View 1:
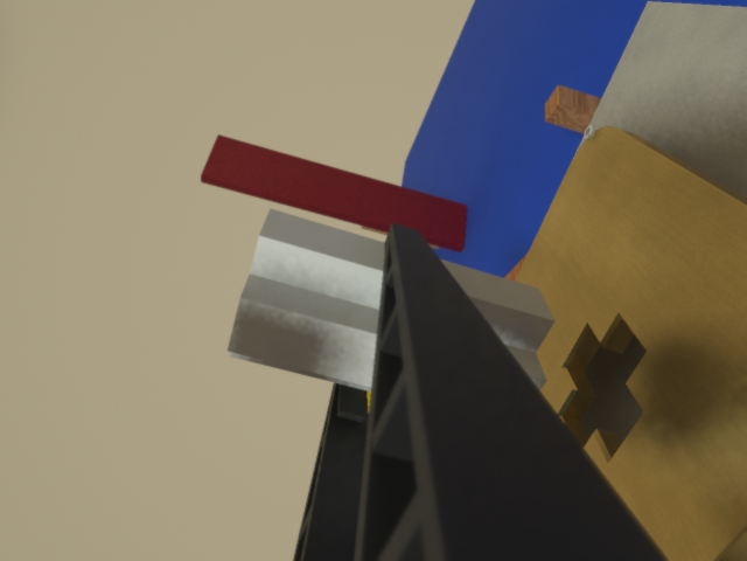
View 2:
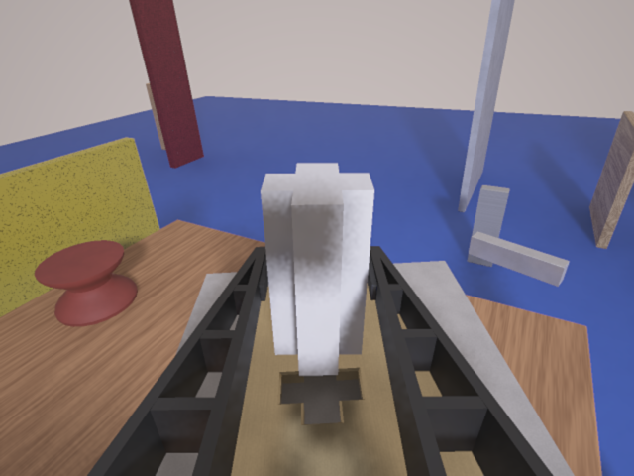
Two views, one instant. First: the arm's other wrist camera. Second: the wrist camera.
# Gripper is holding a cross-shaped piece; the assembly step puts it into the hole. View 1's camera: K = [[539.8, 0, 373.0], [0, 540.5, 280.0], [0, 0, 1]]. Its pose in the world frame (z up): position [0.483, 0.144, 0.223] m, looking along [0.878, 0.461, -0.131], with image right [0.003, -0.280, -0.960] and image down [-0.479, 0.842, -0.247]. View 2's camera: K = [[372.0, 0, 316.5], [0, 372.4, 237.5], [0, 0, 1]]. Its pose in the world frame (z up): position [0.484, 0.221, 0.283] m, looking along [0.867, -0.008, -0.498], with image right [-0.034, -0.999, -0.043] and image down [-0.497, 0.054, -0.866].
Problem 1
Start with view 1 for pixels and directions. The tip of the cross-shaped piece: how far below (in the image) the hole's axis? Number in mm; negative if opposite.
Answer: -2.9
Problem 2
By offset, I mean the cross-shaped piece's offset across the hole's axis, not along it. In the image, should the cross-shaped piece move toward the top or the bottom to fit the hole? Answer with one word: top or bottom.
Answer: bottom
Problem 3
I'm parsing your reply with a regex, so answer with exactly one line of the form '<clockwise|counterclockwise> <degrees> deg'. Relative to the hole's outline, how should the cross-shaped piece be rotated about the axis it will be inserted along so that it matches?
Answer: counterclockwise 2 deg
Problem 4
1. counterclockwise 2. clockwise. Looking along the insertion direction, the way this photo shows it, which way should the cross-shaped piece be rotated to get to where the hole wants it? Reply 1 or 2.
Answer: 1
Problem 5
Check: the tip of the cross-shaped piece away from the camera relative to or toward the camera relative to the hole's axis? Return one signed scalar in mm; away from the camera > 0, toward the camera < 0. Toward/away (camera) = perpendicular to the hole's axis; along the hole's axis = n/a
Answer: 4.3
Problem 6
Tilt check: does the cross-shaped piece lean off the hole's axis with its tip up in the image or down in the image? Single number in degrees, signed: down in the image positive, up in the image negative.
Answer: 1
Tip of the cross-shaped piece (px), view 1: (515, 356)
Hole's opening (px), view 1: (596, 386)
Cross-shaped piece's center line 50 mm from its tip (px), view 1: (347, 310)
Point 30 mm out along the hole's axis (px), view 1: (497, 362)
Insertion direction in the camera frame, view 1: [0.96, 0.25, 0.13]
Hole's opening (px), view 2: (320, 385)
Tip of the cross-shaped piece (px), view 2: (318, 340)
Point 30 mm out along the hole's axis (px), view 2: (317, 338)
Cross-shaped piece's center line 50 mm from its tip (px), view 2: (317, 246)
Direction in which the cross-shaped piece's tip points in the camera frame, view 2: [0.01, 0.86, 0.51]
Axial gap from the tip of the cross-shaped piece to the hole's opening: 23.4 mm
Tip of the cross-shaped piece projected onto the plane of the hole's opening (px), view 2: (320, 376)
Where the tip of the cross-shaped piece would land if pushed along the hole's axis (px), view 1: (590, 374)
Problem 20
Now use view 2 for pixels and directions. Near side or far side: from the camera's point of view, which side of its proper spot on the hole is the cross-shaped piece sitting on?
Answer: Far side
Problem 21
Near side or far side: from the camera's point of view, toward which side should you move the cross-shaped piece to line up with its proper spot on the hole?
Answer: Near side
